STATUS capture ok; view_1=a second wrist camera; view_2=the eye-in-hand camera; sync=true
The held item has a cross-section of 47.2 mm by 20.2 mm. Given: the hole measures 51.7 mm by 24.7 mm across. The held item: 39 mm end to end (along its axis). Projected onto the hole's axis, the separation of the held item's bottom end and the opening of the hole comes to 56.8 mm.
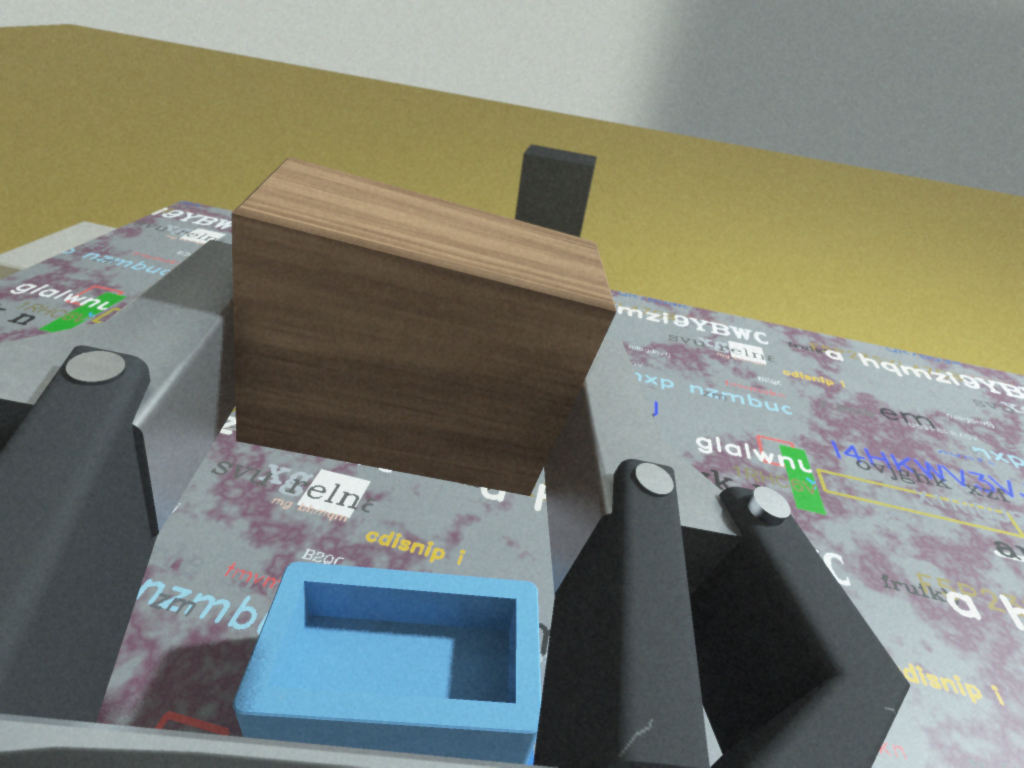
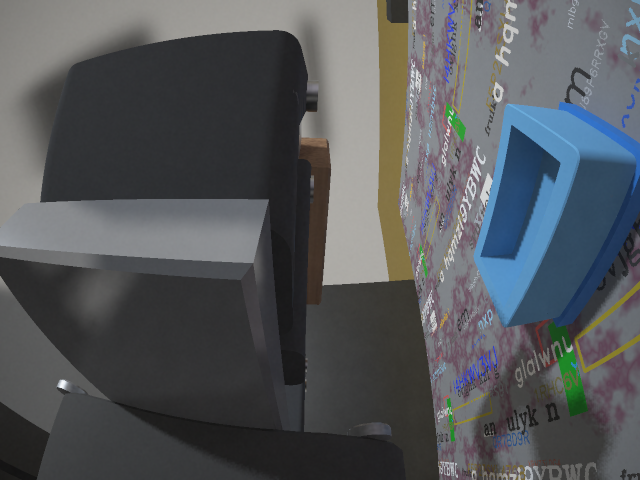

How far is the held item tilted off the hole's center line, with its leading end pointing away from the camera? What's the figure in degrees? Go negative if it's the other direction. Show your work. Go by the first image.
If it were straight, the held item would be seen about 49° from end-on
It's seen about 46° from end-on
Its tail end leans 49 - 46 = 3° nearer to the camera, so its leading end points further from the camera
Answer: 3
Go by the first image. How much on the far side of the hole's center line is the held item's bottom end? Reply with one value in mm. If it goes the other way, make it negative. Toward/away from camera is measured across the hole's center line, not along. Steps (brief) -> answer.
The first image: leading end at (398, 430), hole at (403, 638)
The second image: leading end at (324, 226), hole at (512, 221)
Let g be the gap along the axis, d the offset away from the first image's camera, and s the offset to the right in the first image
s ≈ -1.6 mm
In the first image it looks 33.4 mm out along the axis: 0.49 g + 0.87 d + 0.01 s = 33.4
In the second image it looks 51.8 mm out along the axis: 0.85 g + 0.46 d - 0.26 s = 51.8
Solving: g = 57.1 mm, d = 6.3 mm
Answer: 6.3
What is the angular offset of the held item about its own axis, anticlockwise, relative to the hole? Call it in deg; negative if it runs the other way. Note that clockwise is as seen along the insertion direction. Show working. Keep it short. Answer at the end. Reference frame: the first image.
Across its leading end, its midline runs from (263, 402) to (523, 455)
Matched to the hole, that would run from (264, 400) to (523, 457)
So it's rolled about 1° anticlockwise
Answer: 1
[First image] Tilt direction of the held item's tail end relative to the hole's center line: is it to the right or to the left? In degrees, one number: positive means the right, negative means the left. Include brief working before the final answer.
Leading end at (398, 430)
30 mm back along its center line: (431, 282)
If it were straight, that would be at (400, 273)
The difference has a component of 31.0 px to the right
At about 7.05 px/mm, that's 31.0 / 7.05 = 4.4 mm
Its tail end leans asin(4.4 / 30) = 8° that way, so its leading end points to the left
Answer: 8
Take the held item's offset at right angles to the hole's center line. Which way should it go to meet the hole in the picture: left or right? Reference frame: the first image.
Right
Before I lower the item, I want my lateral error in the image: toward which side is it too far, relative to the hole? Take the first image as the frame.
The left.
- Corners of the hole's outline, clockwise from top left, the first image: (303, 580), (516, 598), (516, 703), (266, 685)
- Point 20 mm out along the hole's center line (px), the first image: (404, 586)
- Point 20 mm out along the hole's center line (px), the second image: (453, 224)
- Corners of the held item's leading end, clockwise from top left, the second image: (328, 141), (331, 169), (321, 301), (320, 262)
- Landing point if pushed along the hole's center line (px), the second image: (502, 216)
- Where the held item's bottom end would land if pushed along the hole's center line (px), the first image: (396, 611)
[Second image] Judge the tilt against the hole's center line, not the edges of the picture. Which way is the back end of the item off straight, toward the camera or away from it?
Toward the camera, by 7°.
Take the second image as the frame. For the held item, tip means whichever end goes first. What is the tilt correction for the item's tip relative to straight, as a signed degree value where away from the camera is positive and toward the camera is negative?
-7°
